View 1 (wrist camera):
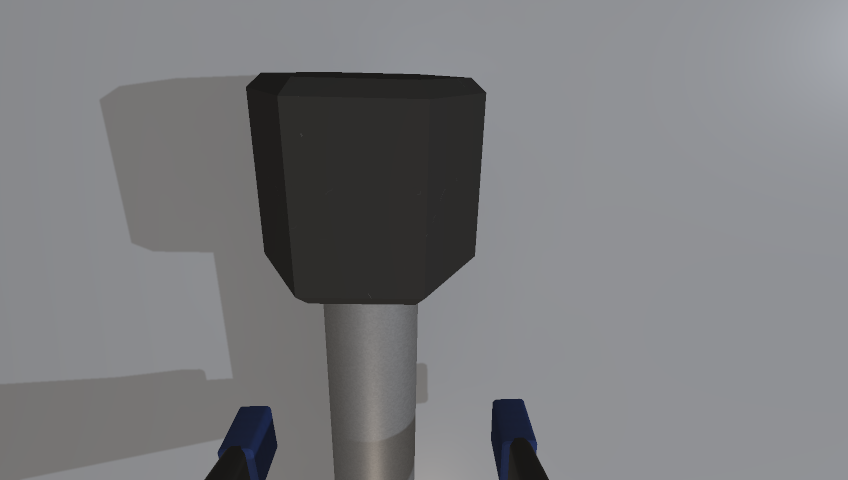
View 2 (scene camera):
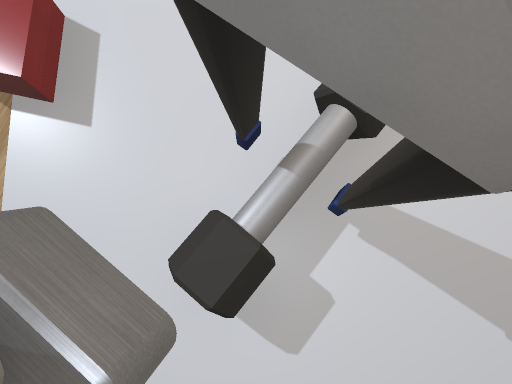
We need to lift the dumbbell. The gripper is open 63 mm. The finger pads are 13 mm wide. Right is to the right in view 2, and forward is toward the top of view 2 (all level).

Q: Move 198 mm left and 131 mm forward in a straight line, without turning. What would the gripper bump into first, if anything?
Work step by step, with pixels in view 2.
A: Path of the gripper's tip: (293, 169) to (22, 1)
Height above the table: 21 mm to 21 mm
After 18 mm, a finger hits the dumbbell at (316, 175).
Answer: The dumbbell
